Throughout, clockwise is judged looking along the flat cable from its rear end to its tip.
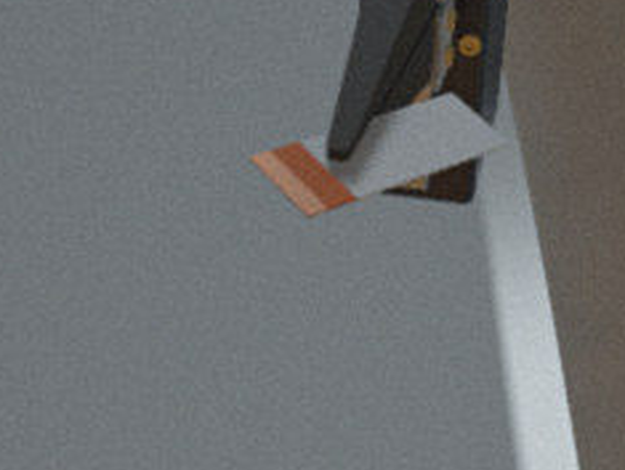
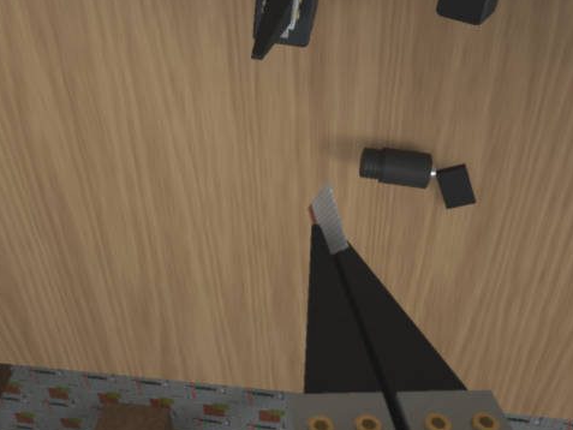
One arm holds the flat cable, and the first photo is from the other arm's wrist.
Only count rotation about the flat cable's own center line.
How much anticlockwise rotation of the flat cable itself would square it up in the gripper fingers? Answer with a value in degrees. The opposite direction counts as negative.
-12
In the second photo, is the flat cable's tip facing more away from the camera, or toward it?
away
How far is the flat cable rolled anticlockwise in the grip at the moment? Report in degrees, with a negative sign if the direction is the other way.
12
